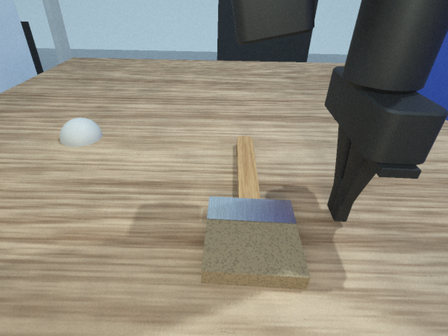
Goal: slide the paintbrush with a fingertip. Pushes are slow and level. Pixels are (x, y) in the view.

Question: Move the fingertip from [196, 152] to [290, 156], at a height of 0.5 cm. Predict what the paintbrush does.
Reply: It slides, and turns clockwise by about 30° (seen from above).
